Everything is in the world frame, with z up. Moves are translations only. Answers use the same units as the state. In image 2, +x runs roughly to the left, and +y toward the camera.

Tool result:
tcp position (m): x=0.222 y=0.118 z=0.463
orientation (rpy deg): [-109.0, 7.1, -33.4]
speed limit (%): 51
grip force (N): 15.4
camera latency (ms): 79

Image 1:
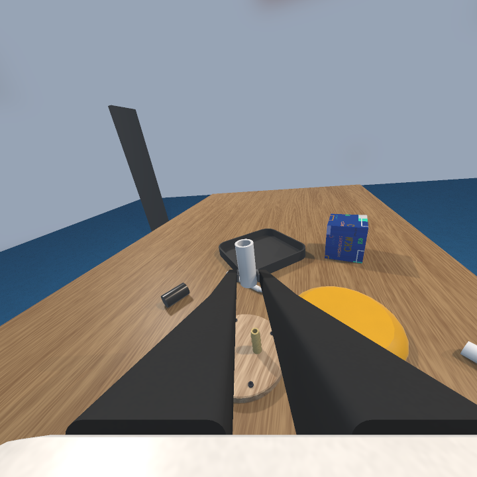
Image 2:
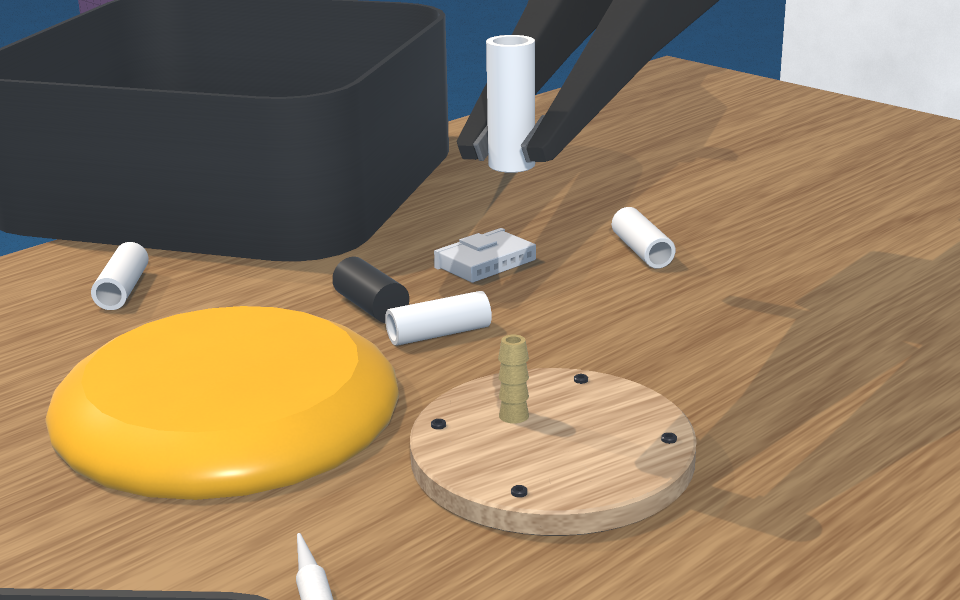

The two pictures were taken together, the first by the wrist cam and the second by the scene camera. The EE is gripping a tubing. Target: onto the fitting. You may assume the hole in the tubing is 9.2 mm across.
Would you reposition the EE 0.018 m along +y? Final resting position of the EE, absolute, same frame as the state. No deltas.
x=0.222 y=0.136 z=0.463
